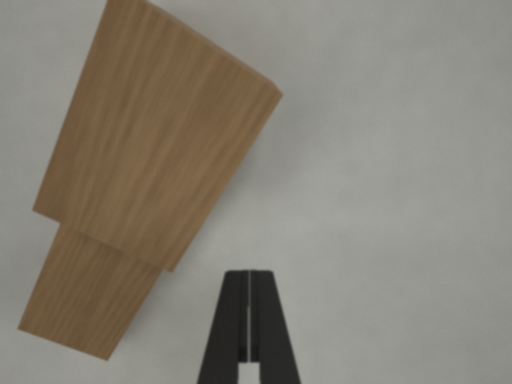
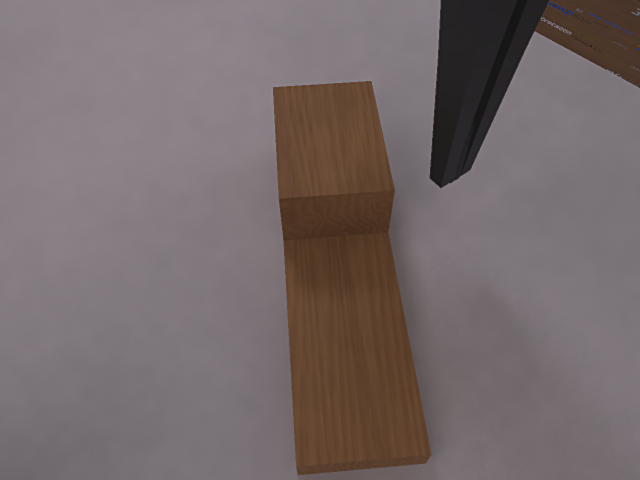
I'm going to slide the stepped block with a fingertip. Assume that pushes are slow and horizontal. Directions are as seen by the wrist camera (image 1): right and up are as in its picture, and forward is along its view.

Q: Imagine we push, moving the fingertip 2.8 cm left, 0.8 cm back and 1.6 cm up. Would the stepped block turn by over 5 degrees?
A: No

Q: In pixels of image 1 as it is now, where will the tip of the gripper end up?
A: (159, 232)

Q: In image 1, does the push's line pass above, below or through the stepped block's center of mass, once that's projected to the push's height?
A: Through it

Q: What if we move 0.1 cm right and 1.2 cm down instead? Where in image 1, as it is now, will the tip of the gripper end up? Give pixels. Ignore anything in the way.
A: (252, 310)
